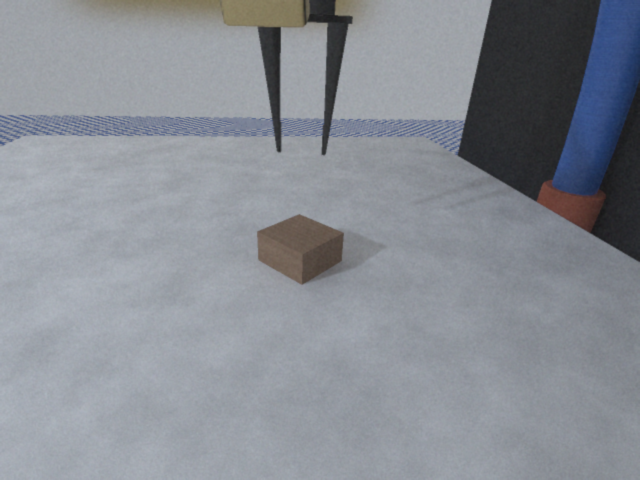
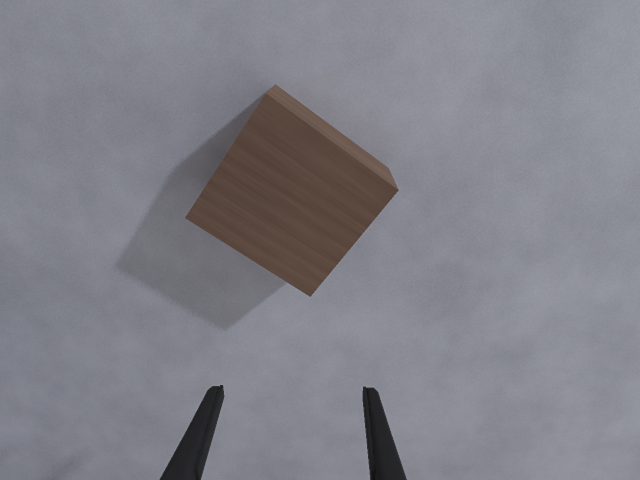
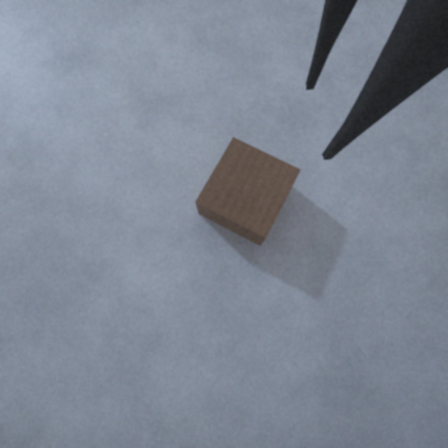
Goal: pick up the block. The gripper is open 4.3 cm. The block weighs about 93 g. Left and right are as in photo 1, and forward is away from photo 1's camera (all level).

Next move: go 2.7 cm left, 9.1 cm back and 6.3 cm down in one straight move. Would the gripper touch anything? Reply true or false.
false
